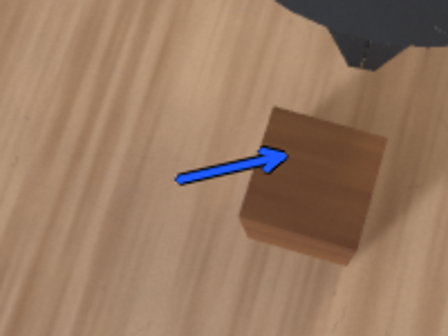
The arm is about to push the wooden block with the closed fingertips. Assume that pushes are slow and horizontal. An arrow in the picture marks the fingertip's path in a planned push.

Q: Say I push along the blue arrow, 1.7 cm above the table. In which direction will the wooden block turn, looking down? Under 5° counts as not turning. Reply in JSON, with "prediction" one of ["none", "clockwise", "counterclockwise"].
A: {"prediction": "clockwise"}
